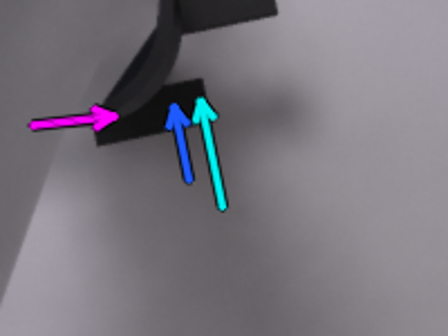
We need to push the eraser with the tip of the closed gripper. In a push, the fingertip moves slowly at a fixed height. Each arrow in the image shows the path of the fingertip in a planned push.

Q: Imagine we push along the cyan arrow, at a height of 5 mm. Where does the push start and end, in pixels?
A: From (222, 207) to (200, 101)

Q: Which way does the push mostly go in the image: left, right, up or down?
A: up

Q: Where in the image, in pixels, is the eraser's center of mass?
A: (151, 112)

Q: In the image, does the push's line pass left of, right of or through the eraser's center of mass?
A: Right of it

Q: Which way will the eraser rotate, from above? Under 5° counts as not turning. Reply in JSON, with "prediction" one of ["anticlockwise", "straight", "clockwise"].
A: {"prediction": "anticlockwise"}
